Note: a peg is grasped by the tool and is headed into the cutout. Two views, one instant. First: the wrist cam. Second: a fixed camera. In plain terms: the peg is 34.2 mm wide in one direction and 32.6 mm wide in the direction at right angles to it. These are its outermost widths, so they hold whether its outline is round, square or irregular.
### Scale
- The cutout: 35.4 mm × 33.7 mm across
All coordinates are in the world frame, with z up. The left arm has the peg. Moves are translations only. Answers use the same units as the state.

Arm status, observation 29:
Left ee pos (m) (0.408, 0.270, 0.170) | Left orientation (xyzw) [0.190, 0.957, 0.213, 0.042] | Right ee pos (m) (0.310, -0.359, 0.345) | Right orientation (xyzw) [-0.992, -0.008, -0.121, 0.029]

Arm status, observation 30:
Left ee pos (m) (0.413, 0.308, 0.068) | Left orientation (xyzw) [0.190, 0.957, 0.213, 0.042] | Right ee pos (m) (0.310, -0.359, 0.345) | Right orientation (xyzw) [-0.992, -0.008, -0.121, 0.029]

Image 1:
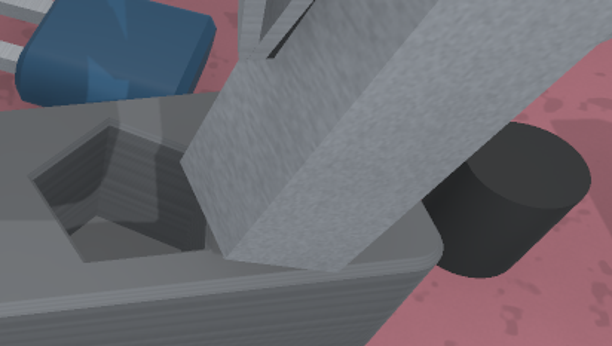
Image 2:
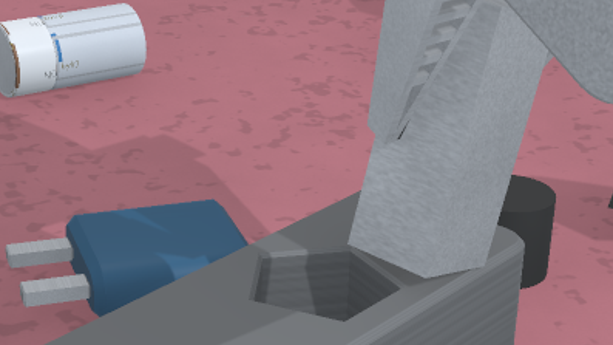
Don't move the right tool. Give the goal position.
(0.310, -0.359, 0.345)
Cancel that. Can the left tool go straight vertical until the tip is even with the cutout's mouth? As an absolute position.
(0.413, 0.308, 0.065)
